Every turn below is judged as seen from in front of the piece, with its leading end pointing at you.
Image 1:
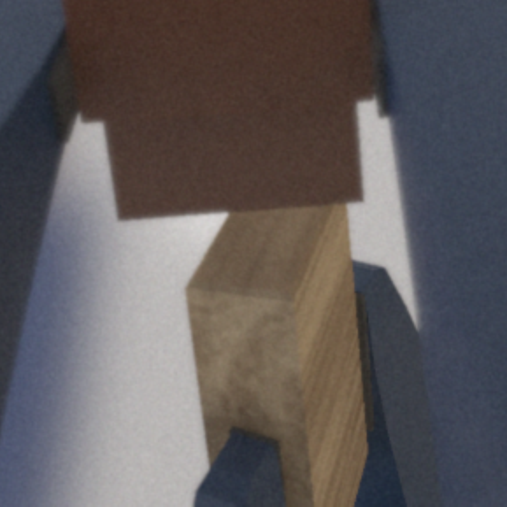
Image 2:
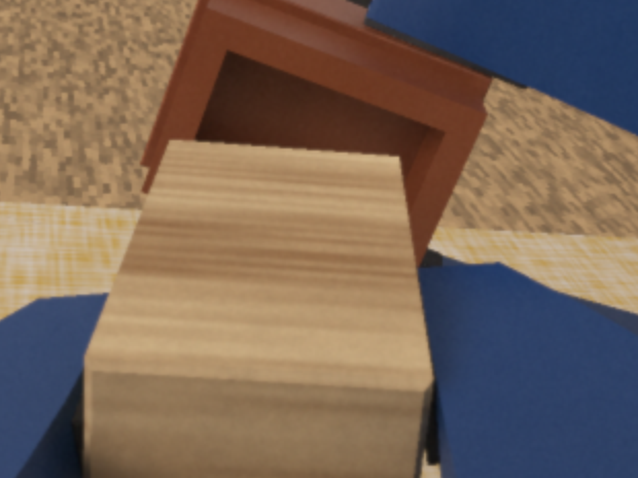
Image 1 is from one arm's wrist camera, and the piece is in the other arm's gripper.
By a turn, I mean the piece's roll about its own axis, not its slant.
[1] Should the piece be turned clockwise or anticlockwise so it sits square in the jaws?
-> clockwise
